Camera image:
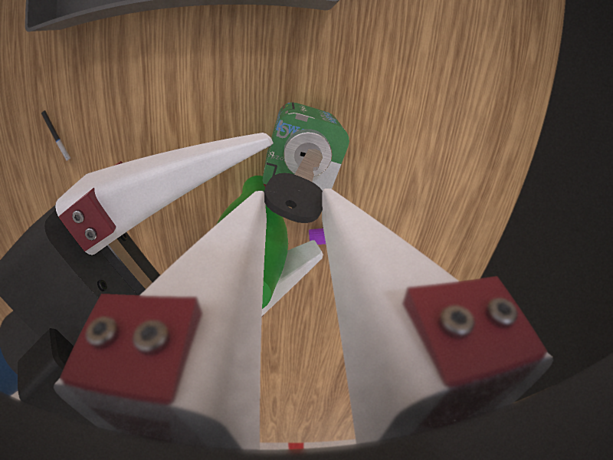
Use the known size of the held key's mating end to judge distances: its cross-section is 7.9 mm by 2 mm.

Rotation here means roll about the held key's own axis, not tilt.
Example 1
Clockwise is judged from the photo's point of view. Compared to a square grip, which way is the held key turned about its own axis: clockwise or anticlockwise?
clockwise
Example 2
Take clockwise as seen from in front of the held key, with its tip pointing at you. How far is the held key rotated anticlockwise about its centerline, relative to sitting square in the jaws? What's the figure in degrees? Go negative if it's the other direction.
19
